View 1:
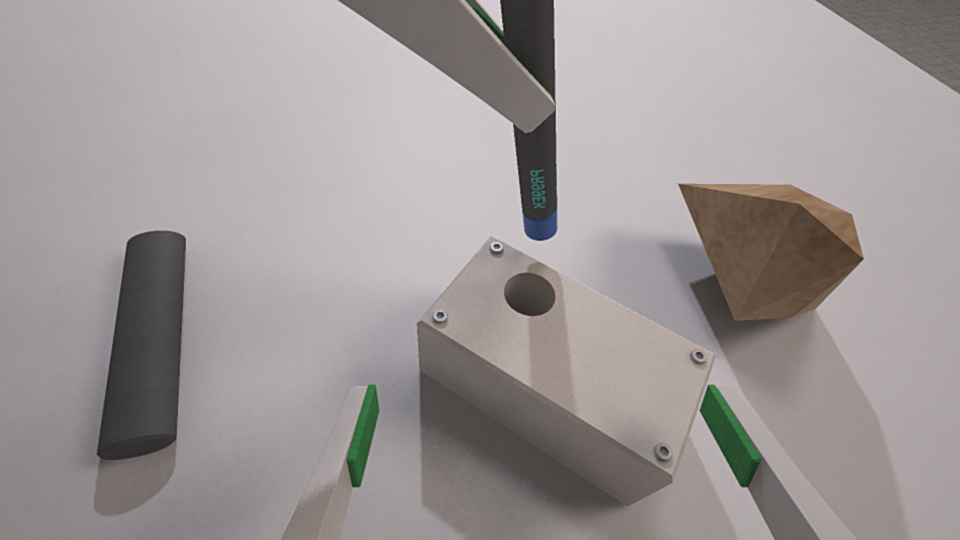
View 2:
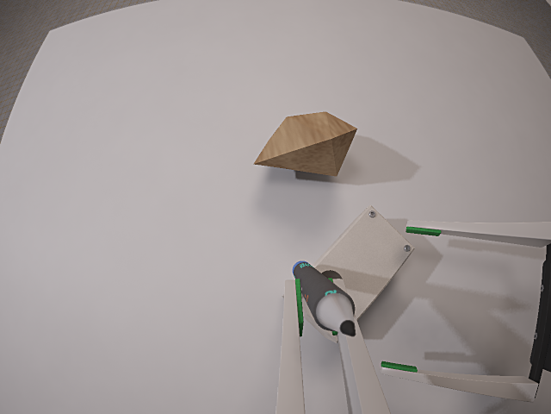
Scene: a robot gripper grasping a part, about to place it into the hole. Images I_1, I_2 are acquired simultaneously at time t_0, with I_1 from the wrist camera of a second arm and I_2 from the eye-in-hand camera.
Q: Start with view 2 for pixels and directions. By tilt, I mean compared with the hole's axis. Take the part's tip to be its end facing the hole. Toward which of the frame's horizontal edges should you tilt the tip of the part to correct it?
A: Toward the bottom edge
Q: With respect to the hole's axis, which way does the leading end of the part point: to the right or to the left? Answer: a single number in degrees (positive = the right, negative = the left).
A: 2.7
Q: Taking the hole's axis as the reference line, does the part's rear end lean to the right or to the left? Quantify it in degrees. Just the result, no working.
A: 2.7° left
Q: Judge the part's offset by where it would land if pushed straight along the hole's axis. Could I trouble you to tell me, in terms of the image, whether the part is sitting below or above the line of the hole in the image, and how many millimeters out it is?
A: Above, 8.2 mm
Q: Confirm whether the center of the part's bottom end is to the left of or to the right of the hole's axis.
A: Left
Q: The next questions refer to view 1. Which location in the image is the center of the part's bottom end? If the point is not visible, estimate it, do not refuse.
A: (540, 229)
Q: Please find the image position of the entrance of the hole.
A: (529, 293)
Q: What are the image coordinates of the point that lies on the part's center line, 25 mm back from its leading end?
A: (537, 177)
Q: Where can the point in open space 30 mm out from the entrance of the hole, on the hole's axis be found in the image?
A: (546, 237)
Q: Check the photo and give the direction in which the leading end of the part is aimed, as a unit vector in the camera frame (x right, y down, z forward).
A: [0.15, 0.59, 0.80]
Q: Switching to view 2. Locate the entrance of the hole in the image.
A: (329, 283)
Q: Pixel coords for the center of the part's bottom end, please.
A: (301, 270)
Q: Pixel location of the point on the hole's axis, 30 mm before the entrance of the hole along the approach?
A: (342, 280)
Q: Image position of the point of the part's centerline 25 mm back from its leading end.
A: (306, 275)
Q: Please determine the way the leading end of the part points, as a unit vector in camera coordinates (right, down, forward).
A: [0.00, 0.10, 0.99]
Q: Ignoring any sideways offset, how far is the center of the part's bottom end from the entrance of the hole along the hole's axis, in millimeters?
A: 9.7 mm
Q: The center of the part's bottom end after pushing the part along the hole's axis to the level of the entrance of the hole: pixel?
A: (299, 271)
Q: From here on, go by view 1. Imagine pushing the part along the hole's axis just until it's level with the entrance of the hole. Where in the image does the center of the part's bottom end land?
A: (536, 247)
